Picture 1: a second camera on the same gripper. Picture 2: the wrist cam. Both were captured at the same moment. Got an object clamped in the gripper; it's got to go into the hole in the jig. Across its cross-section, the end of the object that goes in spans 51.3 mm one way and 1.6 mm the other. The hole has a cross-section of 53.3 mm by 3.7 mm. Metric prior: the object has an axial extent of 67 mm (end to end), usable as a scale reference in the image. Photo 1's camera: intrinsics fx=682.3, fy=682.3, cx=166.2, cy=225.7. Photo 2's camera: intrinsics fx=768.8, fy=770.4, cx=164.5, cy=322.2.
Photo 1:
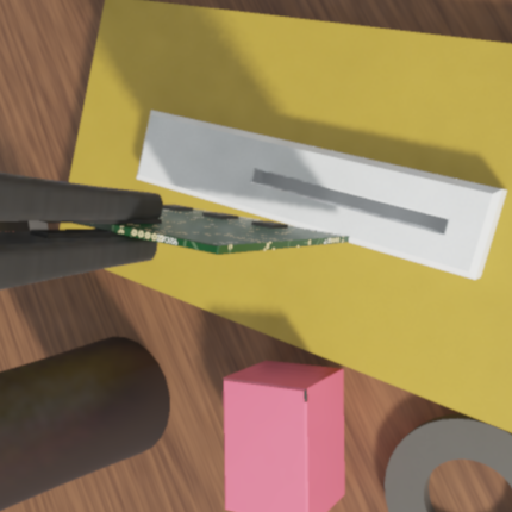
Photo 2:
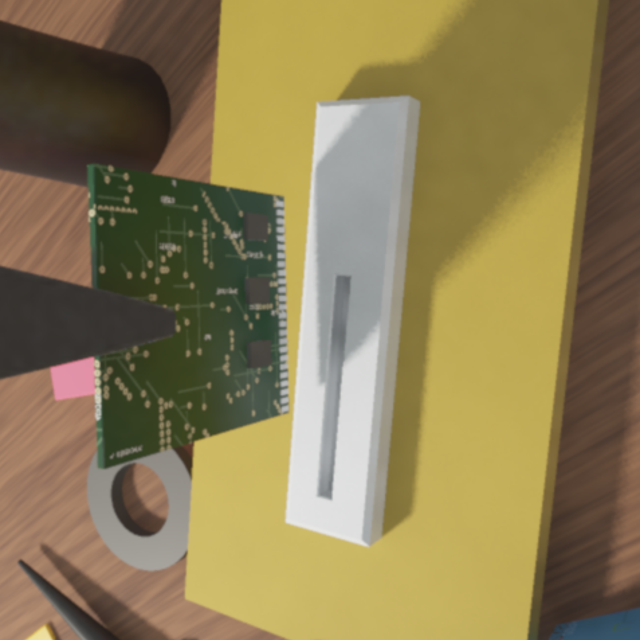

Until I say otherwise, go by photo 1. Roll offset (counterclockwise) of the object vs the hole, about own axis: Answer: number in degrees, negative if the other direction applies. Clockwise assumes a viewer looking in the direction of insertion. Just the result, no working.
+6
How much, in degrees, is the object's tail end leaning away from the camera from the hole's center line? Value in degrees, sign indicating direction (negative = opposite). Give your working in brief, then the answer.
If it were straight, the object would be seen about 26° from end-on
It's seen about 26° from end-on
Its tail end leans 26 - 26 = 0°
Answer: 0
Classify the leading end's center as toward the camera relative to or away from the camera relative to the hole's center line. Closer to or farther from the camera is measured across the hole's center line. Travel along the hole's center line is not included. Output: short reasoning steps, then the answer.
Photo 1: leading end at (257, 222), hole at (341, 198)
Photo 2: leading end at (284, 305), hole at (333, 388)
Let g be the gap along the axis, d the offset away from photo 1's camera, and s the offset downward in photo 1
s ≈ 6.6 mm
In photo 1 it looks 21.5 mm out along the axis: 0.33 g + 0.94 d - 0.05 s = 21.5
In photo 2 it looks 5.4 mm out along the axis: 0.43 g - 0.14 d + 0.89 s = 5.4
Solving: g = 5.8 mm, d = 21.2 mm
Answer: Away
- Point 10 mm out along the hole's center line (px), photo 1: (327, 198)
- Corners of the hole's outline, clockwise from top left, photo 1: (254, 169), (447, 219), (443, 233), (251, 181)
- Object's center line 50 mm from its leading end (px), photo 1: (152, 224)
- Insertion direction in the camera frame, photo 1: [0.56, -0.01, 0.83]
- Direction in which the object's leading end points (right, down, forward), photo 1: [0.56, -0.01, 0.83]
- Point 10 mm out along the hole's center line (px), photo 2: (314, 393)
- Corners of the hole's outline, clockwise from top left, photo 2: (335, 275), (349, 276), (331, 499), (317, 495)
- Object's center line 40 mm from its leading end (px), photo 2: (187, 311)
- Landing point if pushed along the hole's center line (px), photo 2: (295, 304)
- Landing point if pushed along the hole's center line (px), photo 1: (267, 222)
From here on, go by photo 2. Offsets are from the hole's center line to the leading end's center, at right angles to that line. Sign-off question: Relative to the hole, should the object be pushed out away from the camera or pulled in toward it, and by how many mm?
In toward the camera, 6.0 mm
